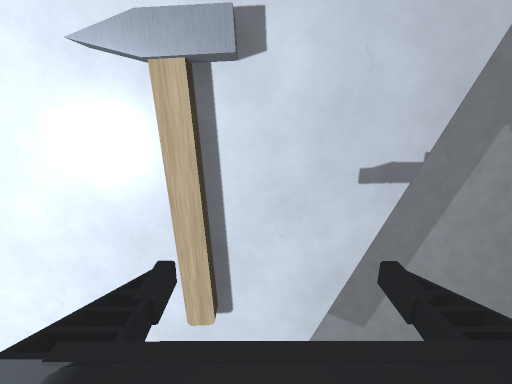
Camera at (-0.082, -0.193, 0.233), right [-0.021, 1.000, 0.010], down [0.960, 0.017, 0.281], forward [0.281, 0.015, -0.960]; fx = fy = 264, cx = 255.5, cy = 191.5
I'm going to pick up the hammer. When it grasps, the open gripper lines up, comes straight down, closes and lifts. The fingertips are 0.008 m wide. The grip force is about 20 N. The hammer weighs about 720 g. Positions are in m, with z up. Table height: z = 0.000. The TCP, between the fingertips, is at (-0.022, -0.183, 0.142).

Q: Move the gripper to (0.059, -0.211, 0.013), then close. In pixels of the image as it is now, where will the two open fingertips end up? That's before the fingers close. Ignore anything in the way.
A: (189, 268) and (274, 268)

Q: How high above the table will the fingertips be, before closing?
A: 0.013 m

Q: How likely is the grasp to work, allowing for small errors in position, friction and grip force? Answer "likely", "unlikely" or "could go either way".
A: unlikely

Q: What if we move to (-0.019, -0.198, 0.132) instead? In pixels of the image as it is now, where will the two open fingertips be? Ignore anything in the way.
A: (148, 266) and (333, 266)

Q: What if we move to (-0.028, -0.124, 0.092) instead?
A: (302, 215) and (440, 215)

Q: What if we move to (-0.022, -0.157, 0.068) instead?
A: (246, 208) and (366, 209)

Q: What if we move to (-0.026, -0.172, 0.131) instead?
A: (208, 249) and (392, 249)

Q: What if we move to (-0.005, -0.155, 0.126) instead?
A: (247, 286) and (416, 286)

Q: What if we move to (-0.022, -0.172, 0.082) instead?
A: (221, 216) and (351, 216)

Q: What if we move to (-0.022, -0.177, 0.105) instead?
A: (206, 232) and (357, 232)
